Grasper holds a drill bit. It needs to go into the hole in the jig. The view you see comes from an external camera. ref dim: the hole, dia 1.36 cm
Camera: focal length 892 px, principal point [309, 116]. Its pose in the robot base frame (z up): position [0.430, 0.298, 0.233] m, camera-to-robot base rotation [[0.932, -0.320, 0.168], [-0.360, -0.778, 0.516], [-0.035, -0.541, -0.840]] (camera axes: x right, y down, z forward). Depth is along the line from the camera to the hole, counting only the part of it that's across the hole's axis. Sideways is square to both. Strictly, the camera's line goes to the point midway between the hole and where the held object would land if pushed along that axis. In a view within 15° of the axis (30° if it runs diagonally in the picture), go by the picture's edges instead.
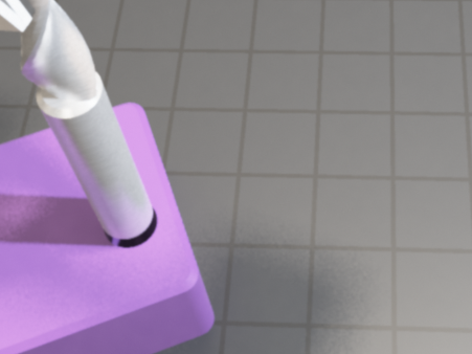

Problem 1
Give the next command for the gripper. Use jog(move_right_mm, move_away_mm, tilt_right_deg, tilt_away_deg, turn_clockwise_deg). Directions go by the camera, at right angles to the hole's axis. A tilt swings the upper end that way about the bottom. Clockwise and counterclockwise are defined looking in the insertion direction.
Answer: jog(0.0, 0.0, 0, 0, 0)
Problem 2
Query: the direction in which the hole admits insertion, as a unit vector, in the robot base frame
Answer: [0.00, 0.00, -1.00]
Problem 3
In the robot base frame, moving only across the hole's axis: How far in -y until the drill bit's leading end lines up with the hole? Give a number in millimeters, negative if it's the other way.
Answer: 0.0
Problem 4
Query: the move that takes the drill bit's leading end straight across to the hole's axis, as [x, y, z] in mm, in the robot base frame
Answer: [0.0, 0.0, 0.0]
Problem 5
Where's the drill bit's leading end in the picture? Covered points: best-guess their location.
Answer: [127, 217]
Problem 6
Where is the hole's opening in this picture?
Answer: [130, 223]
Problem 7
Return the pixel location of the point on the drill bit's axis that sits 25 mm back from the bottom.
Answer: [104, 167]
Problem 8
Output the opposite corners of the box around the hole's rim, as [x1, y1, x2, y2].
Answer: [103, 198, 157, 248]
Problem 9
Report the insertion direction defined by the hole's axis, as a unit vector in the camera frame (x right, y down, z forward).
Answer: [0.03, 0.54, 0.84]
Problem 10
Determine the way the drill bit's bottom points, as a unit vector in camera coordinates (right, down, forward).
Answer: [0.03, 0.54, 0.84]
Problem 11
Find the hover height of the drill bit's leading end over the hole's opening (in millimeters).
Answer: 3.2
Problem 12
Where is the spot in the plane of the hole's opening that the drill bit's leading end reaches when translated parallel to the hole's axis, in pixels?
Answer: [130, 223]
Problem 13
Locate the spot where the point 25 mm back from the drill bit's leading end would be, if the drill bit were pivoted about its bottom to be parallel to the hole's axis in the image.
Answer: [104, 167]
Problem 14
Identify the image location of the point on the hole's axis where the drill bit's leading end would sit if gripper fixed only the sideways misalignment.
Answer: [127, 217]
